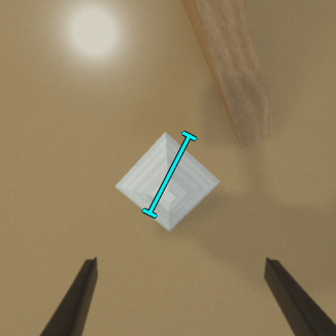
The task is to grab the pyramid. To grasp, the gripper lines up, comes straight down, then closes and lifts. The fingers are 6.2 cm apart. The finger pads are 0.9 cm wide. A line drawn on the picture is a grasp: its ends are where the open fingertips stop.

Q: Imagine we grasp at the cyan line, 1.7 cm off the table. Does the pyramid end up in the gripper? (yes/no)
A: no
